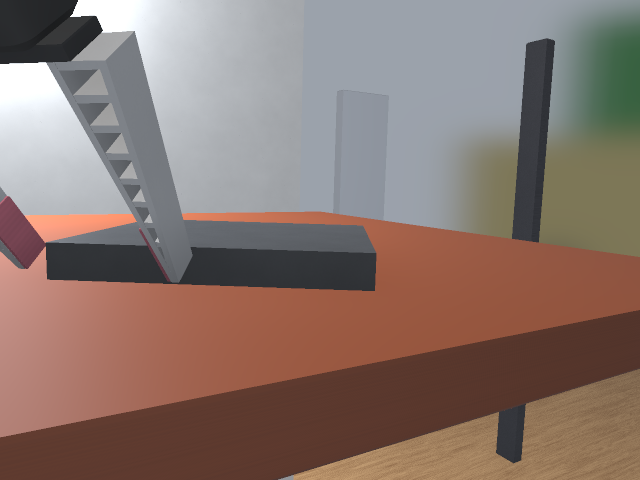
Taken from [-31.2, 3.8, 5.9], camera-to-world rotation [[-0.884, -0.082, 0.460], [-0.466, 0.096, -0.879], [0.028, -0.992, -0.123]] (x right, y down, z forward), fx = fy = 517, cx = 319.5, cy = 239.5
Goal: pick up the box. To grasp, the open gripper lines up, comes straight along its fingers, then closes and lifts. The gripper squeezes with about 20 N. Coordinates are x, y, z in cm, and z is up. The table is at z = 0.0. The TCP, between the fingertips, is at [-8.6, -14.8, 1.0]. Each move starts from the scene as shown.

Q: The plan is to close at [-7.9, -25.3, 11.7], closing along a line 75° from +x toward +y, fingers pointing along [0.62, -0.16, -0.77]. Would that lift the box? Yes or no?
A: No

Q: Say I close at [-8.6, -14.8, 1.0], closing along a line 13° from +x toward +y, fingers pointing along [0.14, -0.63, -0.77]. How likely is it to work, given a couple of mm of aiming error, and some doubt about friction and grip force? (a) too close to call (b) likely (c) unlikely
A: c
